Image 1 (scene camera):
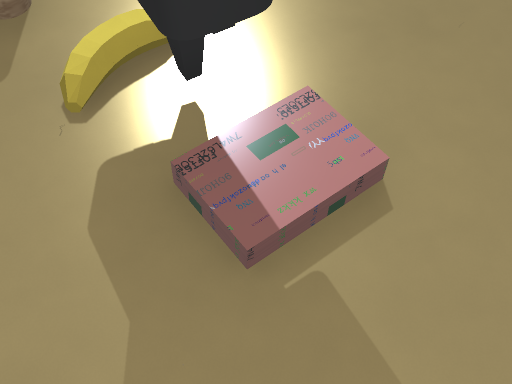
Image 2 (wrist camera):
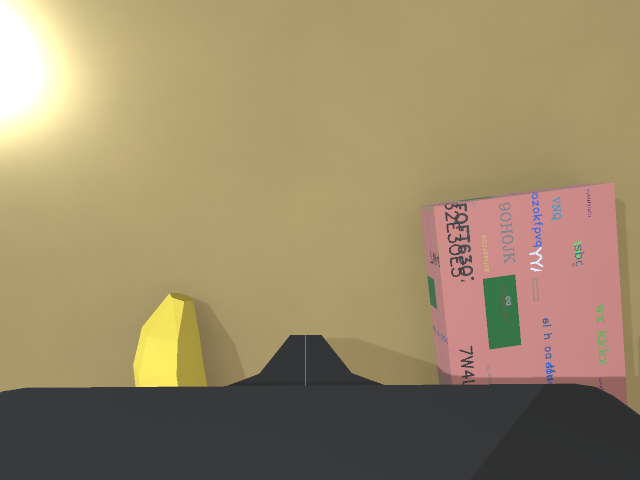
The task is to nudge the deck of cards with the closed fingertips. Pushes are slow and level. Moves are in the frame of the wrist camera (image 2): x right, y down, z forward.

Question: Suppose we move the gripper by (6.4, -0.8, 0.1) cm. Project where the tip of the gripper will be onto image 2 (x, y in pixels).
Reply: (478, 322)

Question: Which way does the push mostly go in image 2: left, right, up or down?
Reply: right

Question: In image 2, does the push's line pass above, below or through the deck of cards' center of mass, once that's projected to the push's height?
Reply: Through it

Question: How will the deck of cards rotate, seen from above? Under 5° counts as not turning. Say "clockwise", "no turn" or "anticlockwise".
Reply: no turn

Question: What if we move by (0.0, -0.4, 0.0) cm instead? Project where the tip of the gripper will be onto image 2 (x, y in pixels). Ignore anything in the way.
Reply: (305, 336)

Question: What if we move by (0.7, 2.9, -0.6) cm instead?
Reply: (325, 434)
